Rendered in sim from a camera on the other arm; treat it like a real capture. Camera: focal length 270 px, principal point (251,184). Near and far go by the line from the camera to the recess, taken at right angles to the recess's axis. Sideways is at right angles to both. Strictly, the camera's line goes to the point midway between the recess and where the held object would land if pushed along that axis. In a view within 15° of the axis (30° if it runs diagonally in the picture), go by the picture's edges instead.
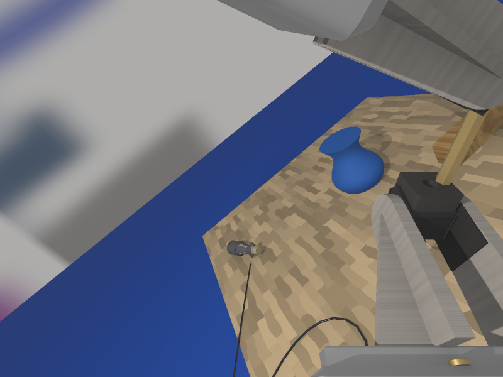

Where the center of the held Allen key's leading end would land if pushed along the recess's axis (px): (441,183)
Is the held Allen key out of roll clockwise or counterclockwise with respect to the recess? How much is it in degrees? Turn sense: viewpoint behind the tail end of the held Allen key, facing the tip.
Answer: Hard to tell from this view: probably between 14° clockwise and 14° counterclockwise. I'd look again from closer, or from another side.
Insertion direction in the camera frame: [0.00, 0.81, 0.58]
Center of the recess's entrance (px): (430,183)
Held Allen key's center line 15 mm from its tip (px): (458,148)
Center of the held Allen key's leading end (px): (442,181)
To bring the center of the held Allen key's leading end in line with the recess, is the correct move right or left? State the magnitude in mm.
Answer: 4 mm left
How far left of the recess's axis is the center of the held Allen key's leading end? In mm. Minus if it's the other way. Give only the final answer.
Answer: -4
